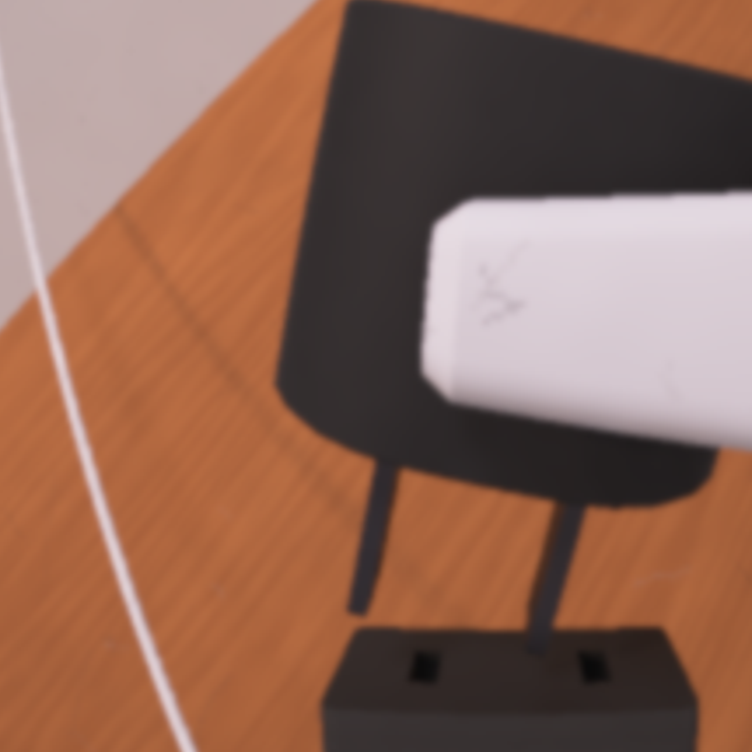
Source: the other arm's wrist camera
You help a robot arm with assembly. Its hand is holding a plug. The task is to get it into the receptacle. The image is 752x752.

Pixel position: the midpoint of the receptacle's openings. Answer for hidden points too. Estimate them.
(510, 667)
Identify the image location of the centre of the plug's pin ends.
(448, 616)
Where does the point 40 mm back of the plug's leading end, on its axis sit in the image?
(575, 68)
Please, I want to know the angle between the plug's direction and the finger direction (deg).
81.9°
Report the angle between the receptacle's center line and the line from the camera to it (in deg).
68.3°
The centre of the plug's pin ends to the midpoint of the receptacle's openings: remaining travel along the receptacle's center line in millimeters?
4.9 mm
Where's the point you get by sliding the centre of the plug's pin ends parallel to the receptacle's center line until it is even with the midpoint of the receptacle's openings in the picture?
(449, 677)
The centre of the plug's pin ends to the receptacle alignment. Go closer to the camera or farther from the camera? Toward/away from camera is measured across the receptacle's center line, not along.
farther
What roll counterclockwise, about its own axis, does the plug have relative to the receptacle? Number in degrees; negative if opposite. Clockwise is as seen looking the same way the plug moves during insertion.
-0.7
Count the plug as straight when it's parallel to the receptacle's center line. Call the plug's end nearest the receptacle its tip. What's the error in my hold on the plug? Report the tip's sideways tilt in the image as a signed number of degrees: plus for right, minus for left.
-11.9°
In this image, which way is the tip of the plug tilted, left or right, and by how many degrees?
Left, 11.9 degrees
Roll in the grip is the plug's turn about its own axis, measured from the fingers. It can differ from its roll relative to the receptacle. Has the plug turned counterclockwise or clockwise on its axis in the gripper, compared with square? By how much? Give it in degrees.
counterclockwise, 1.6°
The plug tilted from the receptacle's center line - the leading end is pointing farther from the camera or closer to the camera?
farther
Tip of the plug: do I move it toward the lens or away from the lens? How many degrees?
Toward the lens, 14.8°
